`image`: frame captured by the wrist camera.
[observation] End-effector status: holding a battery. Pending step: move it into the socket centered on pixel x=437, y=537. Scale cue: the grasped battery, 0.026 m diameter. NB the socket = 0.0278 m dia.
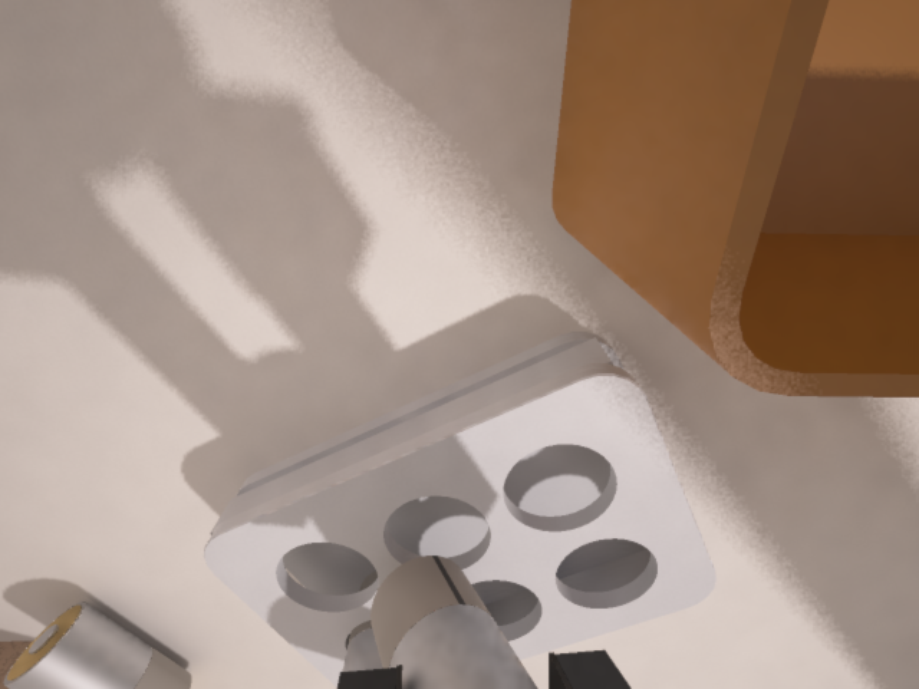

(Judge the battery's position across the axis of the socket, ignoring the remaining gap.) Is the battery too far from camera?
Yes

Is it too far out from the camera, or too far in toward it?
Too far out from the camera, 15.0 mm.

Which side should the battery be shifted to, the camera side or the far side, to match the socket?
The camera side, 15.0 mm.

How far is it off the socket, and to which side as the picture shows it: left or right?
3.1 mm to the left

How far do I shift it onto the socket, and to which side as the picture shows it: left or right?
3.1 mm to the right

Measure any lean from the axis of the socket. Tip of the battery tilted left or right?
Left

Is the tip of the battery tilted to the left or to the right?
The tip is tilted to the left.

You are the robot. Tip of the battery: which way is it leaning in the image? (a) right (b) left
b

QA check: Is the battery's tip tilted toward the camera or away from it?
The tip is tilted 20° away from the camera.

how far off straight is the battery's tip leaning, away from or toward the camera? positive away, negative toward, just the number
+20°

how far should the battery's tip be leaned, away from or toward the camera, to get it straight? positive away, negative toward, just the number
-20°
